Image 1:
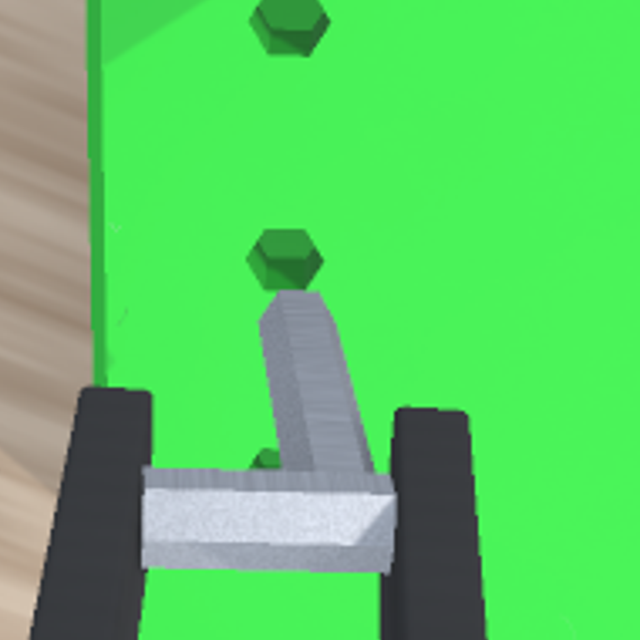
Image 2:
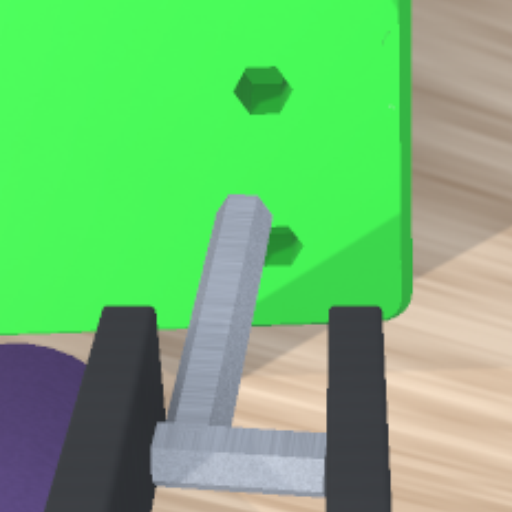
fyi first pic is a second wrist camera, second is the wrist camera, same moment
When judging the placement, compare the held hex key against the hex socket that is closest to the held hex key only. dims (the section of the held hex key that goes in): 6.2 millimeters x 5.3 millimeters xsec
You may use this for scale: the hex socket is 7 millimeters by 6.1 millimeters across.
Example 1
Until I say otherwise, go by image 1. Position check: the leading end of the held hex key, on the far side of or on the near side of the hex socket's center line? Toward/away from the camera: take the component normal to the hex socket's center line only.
near side
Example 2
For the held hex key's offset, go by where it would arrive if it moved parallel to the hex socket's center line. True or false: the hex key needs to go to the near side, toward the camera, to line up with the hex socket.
False
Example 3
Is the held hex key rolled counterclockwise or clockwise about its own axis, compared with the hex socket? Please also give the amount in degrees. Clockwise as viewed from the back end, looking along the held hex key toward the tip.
clockwise, 2.2°
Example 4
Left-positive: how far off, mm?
-1.4 mm
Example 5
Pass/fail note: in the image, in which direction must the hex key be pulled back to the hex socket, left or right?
Left
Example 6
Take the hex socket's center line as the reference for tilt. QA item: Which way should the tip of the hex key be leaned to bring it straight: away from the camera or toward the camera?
The tip should be leaned 5.3° toward the camera.
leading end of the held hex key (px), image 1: [296, 320]
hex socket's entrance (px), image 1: [284, 260]
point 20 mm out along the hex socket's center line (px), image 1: [276, 363]
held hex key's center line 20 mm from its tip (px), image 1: [318, 423]
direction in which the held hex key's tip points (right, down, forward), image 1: [-0.03, -0.30, 0.95]
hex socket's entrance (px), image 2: [263, 90]
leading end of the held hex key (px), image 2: [245, 212]
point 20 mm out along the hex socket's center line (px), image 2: [256, 183]
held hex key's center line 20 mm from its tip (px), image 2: [216, 340]
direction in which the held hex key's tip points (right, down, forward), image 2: [0.09, -0.73, 0.67]
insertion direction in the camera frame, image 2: [-0.01, -0.67, 0.74]
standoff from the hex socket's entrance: 19.8 mm
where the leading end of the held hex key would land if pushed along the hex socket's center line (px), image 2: [252, 119]
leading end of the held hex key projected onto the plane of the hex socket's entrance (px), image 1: [302, 222]
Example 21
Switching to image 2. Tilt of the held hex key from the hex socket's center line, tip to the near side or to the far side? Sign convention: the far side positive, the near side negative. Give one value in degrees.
-5.8
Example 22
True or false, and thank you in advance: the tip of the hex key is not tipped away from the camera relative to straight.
True
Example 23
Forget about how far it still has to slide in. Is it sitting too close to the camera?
No
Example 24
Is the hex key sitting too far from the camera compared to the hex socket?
Yes
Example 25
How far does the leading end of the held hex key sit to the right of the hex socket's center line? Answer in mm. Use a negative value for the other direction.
-1.0
